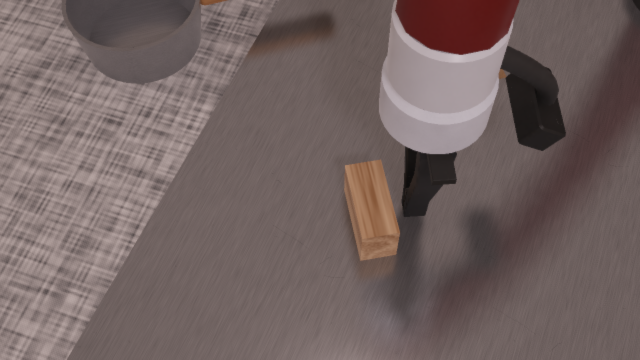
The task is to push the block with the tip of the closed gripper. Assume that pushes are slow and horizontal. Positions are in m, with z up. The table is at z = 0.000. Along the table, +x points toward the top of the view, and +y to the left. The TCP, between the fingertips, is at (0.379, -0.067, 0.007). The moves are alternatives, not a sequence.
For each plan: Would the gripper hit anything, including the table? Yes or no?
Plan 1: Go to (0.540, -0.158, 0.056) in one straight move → No
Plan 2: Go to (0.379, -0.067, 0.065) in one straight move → No
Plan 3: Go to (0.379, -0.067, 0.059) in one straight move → No
